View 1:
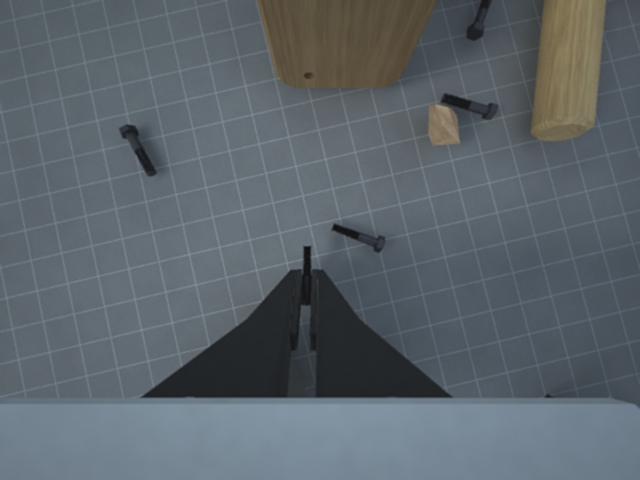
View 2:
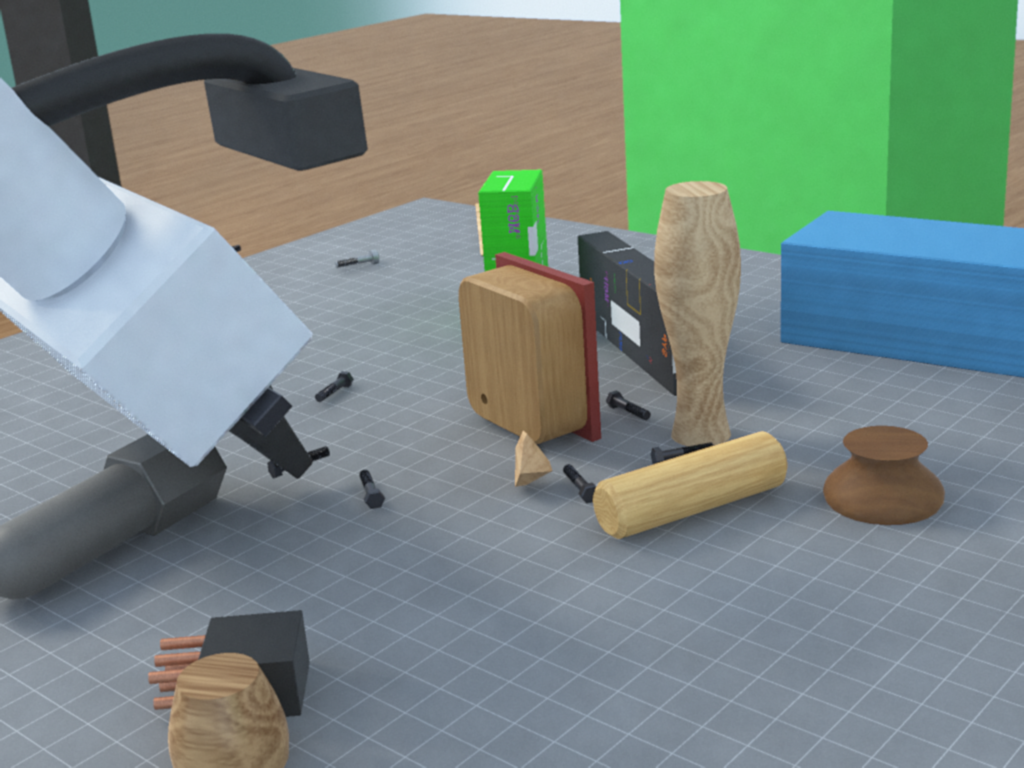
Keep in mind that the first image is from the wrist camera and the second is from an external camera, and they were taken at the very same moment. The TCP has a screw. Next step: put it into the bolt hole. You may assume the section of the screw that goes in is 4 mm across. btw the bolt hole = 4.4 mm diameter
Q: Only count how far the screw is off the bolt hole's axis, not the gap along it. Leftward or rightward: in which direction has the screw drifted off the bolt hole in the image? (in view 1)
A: Leftward
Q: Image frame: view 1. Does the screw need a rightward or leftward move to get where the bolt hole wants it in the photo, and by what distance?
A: Rightward, 0.7 mm
